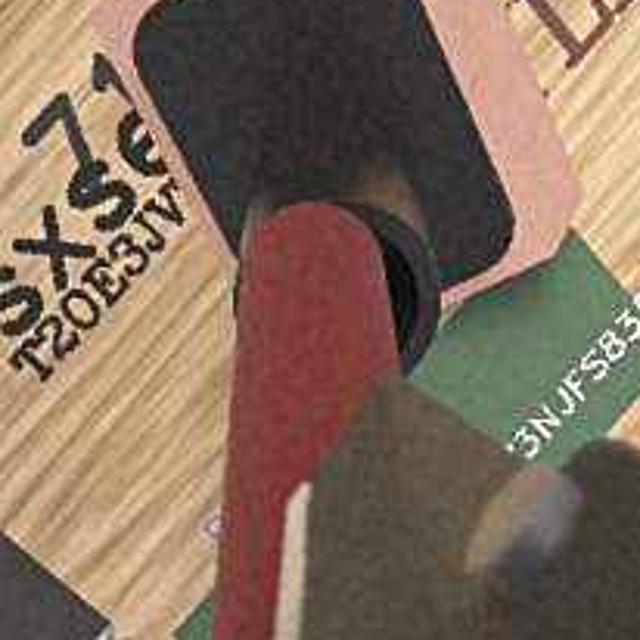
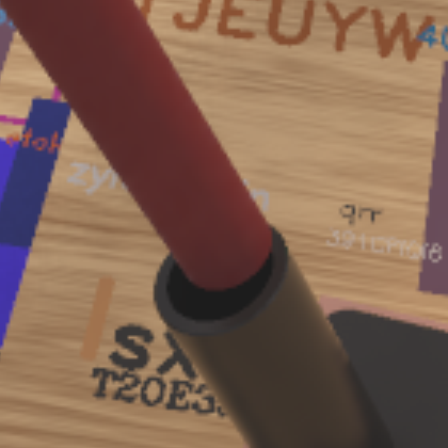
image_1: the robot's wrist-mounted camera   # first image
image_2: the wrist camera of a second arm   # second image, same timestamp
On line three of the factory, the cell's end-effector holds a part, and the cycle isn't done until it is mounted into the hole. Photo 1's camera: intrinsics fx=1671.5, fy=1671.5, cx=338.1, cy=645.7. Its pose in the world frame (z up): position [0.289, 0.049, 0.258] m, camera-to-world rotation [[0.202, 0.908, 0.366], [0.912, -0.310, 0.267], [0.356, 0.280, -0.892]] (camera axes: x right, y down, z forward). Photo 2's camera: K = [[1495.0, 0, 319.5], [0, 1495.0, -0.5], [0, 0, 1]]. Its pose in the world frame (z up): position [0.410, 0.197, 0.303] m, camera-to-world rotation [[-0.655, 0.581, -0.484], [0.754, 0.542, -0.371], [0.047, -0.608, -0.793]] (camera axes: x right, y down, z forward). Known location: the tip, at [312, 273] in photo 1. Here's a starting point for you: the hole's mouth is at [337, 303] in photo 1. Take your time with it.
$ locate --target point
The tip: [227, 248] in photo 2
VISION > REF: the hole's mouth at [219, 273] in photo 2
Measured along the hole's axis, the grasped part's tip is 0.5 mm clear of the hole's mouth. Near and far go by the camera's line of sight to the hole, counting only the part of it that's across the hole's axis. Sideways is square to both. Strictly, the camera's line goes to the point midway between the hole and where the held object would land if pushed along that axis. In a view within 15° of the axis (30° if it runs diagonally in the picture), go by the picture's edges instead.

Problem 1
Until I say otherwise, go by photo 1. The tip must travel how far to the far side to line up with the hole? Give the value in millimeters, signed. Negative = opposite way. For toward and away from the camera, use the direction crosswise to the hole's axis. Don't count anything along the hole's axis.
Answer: +3.8
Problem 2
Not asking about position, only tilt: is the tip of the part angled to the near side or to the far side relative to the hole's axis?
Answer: near side
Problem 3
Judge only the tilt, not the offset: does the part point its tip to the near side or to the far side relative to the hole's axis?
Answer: near side
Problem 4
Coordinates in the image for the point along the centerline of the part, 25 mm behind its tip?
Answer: [315, 346]
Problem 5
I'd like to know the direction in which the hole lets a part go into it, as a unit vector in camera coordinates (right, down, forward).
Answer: [0.00, -0.47, 0.88]
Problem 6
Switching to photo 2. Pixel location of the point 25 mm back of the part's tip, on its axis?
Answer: [171, 161]
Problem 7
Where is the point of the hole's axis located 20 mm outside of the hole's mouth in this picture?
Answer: [176, 201]
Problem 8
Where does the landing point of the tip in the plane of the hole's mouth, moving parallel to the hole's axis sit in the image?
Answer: [228, 250]
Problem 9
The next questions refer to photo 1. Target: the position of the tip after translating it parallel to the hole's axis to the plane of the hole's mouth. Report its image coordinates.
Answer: [312, 272]
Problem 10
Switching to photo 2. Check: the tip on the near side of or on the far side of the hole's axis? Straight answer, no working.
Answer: far side
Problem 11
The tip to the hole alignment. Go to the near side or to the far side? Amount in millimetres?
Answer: near side, 3.5 mm
